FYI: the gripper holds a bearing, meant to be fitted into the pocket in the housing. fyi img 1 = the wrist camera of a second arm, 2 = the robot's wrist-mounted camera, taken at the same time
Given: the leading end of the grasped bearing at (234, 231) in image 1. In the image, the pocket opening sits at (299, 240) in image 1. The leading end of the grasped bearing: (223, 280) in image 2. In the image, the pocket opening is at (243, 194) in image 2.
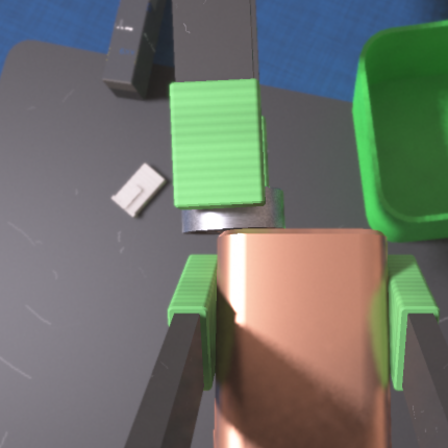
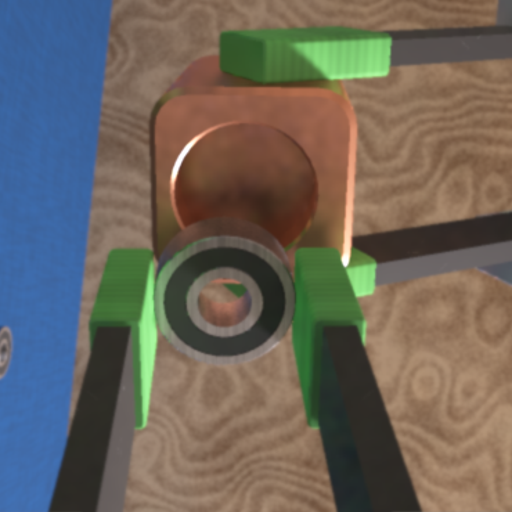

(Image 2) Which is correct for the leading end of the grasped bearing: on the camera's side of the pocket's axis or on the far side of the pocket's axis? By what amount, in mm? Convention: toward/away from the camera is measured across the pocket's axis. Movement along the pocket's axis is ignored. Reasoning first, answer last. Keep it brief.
Image 2: leading end at (223, 280), pocket at (243, 194)
Image 1: leading end at (234, 231), pocket at (299, 240)
Let g be the gap along the axis, d the offset away from image 2's camera, and s the offset to the right in image 2
s ≈ -0.7 mm
In image 2 it looks 19.6 mm out along the axis: 0.28 g + 0.96 d + 0.01 s = 19.6
In image 1 it looks 2.8 mm out along the axis: 0.99 g - 0.02 d + 0.13 s = 2.8
Solving: g = 3.3 mm, d = 19.5 mm
So: 19.5 mm to the far side

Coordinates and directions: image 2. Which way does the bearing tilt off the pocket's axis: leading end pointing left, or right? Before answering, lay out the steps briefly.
Leading end at (223, 280)
10 mm back along its center line: (224, 300)
If it were straight, that would be at (220, 298)
The difference has a component of 4.7 px right
At about 4.76 px/mm, that's 4.7 / 4.76 = 1.0 mm
Its tail end leans asin(1.0 / 10) = 6° that way, so its leading end points left
So: left

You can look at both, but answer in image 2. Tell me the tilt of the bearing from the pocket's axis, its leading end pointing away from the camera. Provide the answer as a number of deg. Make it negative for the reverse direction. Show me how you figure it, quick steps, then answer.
If it were straight, the bearing would be seen about 22° from end-on
It's seen about 25° from end-on
Its tail end leans 25 - 22 = 3° away from the camera, so its leading end points towards the camera
So: -3

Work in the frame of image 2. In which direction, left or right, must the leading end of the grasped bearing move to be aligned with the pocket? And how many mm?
0.7 mm right
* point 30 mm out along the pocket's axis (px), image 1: (298, 139)
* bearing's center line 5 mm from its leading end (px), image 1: (233, 214)
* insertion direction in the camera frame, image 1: [0.00, 0.99, -0.13]
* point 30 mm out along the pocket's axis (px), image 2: (235, 239)
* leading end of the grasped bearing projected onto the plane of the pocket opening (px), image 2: (224, 274)
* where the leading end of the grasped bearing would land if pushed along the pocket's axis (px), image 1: (234, 242)

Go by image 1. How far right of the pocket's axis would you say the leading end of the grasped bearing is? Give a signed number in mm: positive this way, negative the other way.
-18.8

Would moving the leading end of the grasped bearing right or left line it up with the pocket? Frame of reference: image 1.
right
